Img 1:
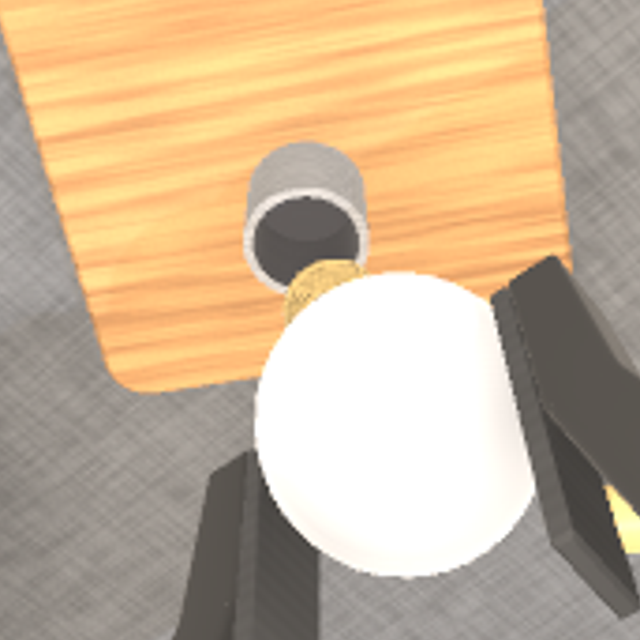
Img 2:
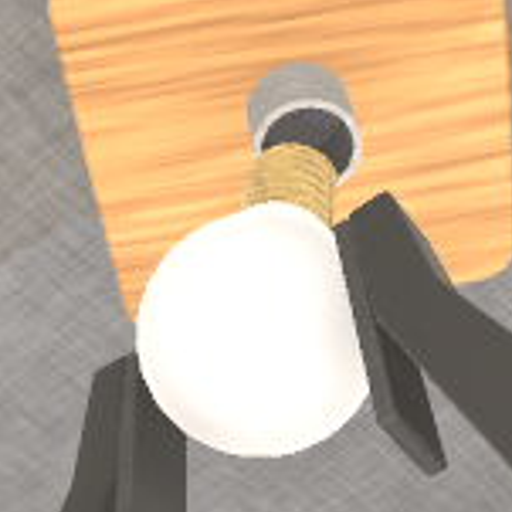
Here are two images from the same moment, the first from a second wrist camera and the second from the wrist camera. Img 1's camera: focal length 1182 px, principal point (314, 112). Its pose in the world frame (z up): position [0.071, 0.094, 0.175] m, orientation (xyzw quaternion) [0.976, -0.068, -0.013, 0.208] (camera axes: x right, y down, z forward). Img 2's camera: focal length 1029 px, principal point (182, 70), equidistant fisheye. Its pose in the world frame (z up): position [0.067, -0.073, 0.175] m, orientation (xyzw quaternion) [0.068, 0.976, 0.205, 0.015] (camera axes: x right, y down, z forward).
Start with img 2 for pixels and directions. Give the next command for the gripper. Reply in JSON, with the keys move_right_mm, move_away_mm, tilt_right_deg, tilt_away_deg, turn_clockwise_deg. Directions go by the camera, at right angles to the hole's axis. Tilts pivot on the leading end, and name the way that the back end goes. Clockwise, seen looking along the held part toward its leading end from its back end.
{"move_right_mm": 2.9, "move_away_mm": 2.7, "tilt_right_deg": 15, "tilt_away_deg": -7, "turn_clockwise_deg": 0}
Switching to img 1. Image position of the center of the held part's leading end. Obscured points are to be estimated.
(331, 305)
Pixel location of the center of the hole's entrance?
(306, 244)
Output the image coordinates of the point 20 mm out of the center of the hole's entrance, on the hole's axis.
(305, 323)
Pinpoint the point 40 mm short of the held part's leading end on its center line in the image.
(421, 456)
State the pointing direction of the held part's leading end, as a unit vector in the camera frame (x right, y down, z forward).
[-0.22, -0.23, 0.95]
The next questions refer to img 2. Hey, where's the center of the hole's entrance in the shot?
(307, 149)
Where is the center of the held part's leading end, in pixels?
(294, 177)
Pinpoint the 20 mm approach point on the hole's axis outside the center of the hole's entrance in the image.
(321, 213)
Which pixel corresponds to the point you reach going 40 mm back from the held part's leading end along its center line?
(249, 380)
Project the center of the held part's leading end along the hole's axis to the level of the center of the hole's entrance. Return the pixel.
(287, 138)
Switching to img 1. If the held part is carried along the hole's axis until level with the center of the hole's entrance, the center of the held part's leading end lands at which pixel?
(330, 256)
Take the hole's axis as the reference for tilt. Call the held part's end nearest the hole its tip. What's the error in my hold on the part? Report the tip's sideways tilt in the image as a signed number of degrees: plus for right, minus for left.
-13°
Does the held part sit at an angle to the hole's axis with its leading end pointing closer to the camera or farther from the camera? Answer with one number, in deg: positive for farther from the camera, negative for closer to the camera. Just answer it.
10
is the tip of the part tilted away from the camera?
yes
